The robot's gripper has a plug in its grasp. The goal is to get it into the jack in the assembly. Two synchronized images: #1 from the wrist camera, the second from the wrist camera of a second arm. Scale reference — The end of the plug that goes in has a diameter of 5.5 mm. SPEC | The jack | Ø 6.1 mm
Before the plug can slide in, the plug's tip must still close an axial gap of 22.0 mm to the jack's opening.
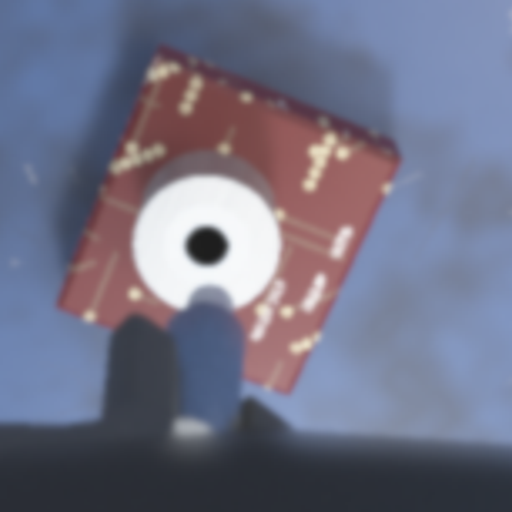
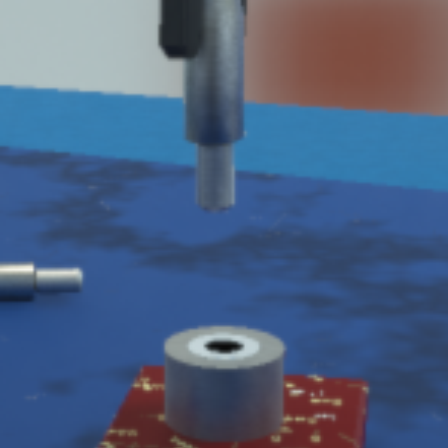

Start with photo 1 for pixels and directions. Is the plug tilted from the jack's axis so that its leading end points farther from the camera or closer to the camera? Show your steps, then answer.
Leading end at (210, 303)
30 mm back along its center line: (190, 419)
If it were straight, that would be at (204, 430)
The difference has a component of 9.9 px closer to the camera
At about 9.89 px/mm, that's 9.9 / 9.89 = 1.0 mm
Its back end leans asin(1.0 / 30) = 2° that way, so its leading end points farther from the camera
Answer: farther

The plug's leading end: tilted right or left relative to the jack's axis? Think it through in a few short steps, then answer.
Leading end at (210, 303)
30 mm back along its center line: (190, 419)
If it were straight, that would be at (204, 430)
The difference has a component of 14.5 px left
At about 11.05 px/mm, that's 14.5 / 11.05 = 1.3 mm
Its back end leans asin(1.3 / 30) = 2° that way, so its leading end points right
Answer: right
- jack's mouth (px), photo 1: (206, 246)
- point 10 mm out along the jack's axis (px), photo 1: (205, 274)
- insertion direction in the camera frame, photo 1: [-0.02, -0.33, 0.94]
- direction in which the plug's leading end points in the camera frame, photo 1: [0.02, -0.30, 0.95]
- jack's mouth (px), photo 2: (223, 346)
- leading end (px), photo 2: (215, 208)
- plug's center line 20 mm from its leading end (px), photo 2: (213, 76)
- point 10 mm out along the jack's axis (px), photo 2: (224, 285)
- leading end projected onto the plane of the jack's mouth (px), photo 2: (215, 345)
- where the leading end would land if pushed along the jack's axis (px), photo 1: (214, 237)
